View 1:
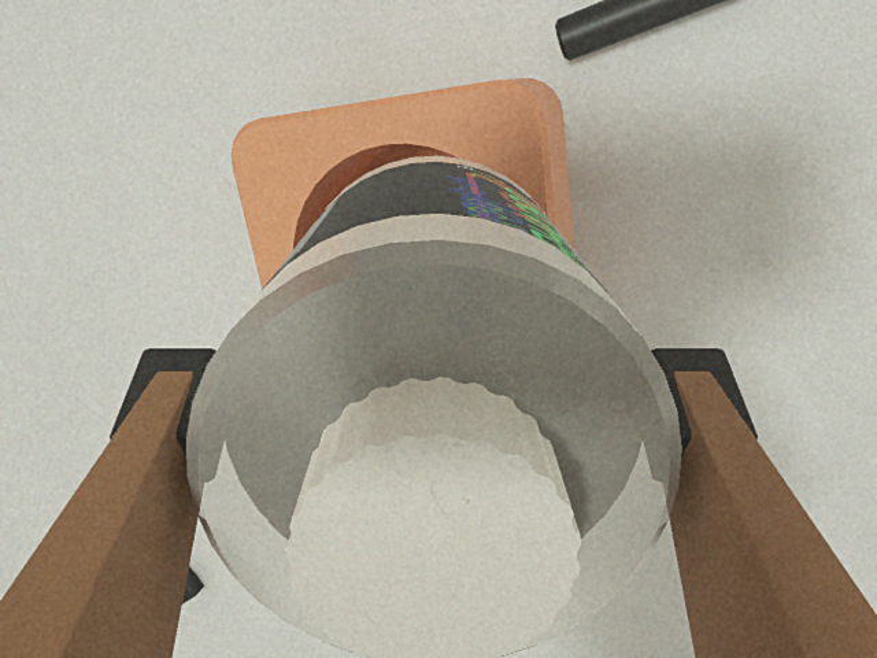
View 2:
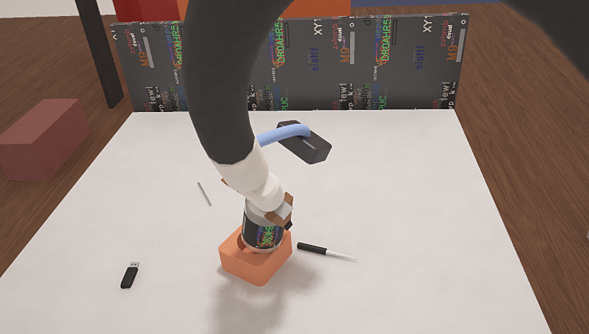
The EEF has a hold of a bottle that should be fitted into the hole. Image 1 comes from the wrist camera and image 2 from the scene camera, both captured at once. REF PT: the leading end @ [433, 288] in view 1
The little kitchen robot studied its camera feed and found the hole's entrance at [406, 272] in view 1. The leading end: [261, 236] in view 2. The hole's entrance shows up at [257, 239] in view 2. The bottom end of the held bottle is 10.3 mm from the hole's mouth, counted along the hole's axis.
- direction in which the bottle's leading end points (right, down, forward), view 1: [0.00, -0.37, 0.93]
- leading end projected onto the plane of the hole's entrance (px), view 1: [445, 275]
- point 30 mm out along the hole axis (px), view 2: [255, 223]
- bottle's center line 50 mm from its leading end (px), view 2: [265, 214]
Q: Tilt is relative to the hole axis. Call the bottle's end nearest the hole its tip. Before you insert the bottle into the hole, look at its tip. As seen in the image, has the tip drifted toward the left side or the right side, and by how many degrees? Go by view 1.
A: The left side, 16 degrees
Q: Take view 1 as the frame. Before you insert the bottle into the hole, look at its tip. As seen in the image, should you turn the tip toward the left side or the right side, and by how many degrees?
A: The right side, 16 degrees
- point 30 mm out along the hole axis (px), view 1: [360, 313]
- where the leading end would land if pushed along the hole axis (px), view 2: [262, 242]
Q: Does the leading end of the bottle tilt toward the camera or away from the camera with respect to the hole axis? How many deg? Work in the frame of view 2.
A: away, 12°
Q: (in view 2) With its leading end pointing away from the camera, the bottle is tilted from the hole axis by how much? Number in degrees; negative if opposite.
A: 12
